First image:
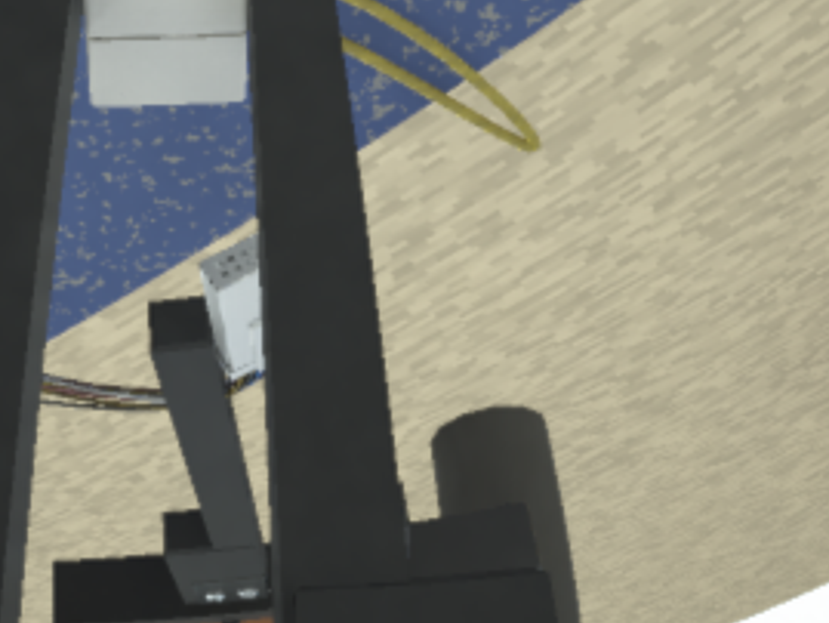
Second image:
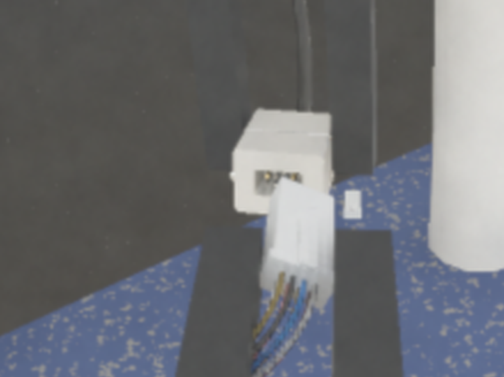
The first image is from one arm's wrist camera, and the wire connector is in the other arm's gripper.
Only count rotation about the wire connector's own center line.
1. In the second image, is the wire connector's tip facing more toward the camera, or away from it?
away

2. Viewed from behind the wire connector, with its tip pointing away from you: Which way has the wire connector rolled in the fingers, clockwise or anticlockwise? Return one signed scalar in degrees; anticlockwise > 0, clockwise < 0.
-24
